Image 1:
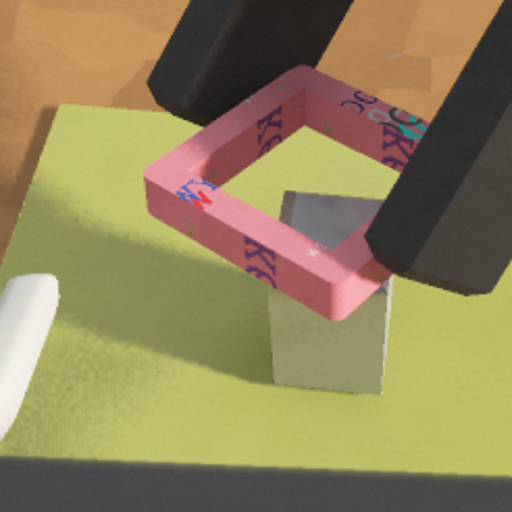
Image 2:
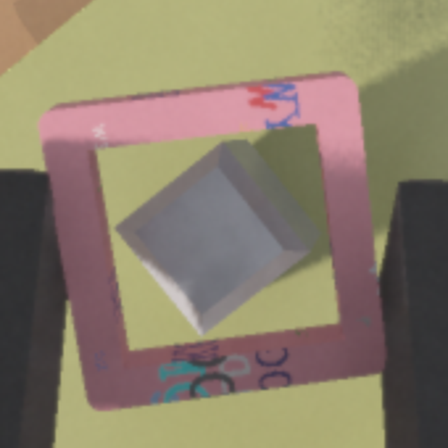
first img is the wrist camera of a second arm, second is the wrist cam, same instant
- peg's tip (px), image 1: (334, 231)
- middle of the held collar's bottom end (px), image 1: (316, 201)
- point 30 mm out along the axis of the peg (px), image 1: (334, 69)
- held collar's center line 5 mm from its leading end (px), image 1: (317, 171)
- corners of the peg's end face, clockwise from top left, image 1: (296, 193), (383, 201), (374, 271), (283, 262)
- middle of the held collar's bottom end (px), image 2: (220, 234)
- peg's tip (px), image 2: (209, 241)
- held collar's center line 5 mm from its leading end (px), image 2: (219, 244)
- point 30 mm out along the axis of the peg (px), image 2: (163, 271)
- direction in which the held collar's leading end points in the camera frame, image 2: [-0.10, -0.26, 0.96]
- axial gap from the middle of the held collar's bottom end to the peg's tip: 5.7 mm
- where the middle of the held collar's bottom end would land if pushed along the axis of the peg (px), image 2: (226, 230)
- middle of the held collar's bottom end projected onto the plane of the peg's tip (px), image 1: (317, 228)

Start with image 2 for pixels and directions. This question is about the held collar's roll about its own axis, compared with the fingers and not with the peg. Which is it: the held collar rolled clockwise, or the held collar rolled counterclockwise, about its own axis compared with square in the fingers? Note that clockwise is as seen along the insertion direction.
counterclockwise

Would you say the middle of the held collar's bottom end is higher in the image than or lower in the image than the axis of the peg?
higher

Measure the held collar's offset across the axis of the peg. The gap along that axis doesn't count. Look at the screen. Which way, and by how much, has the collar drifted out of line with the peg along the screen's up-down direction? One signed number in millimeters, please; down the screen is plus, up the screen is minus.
-1.3 mm

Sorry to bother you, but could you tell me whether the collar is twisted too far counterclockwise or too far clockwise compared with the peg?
Clockwise

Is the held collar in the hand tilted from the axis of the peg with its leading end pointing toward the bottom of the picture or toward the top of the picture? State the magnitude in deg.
up, 8°

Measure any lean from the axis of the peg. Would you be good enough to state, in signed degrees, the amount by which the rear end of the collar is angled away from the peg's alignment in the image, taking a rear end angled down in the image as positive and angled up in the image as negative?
+8°

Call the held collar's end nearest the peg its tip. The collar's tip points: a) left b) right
a

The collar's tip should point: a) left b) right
b

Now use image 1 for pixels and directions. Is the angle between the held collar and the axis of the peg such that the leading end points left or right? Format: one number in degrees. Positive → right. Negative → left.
-1
